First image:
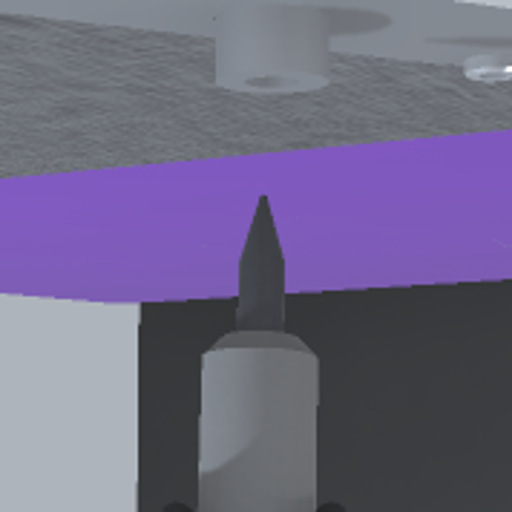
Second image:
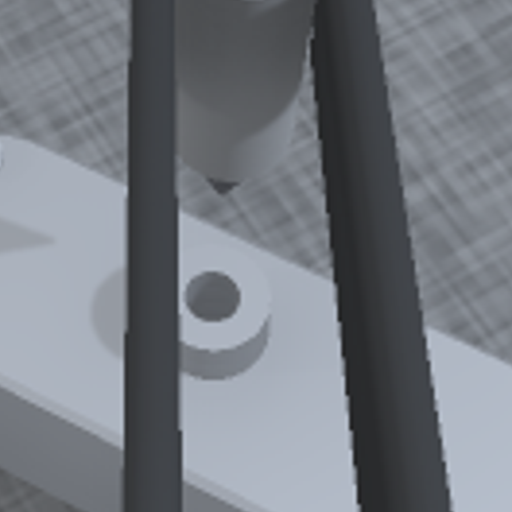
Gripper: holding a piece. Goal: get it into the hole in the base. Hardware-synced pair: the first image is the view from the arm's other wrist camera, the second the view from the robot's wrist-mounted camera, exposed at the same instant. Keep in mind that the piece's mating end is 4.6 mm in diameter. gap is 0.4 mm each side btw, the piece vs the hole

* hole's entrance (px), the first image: (272, 82)
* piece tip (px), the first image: (263, 195)
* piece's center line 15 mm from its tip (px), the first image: (260, 343)
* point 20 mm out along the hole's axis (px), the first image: (272, 286)
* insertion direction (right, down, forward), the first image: [0.00, -0.99, 0.14]
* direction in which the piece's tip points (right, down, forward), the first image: [0.02, -0.96, 0.27]
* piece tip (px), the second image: (221, 193)
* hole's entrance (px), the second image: (212, 296)
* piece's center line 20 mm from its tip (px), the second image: (231, 105)
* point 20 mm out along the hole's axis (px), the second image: (215, 193)
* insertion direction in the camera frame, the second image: [0.06, 0.63, 0.77]
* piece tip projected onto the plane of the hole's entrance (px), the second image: (219, 246)
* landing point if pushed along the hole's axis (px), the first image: (263, 93)
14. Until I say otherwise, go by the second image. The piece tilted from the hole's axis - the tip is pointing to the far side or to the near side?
far side
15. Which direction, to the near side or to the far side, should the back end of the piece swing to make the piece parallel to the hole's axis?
far side
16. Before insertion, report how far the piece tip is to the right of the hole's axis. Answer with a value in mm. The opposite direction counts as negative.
1
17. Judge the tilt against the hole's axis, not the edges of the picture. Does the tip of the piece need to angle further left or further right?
Further right
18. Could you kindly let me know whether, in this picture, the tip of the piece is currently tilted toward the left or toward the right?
The tip is tilted toward the left.
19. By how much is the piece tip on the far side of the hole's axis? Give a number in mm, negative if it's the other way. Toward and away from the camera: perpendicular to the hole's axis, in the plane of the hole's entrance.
5
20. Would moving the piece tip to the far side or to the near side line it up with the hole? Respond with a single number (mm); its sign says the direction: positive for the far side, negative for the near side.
-5
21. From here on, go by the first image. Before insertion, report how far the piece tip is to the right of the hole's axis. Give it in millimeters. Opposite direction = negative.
-1
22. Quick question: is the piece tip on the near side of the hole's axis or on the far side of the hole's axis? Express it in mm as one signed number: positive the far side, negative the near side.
5
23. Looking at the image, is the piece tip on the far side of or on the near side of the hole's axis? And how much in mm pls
5 mm to the far side
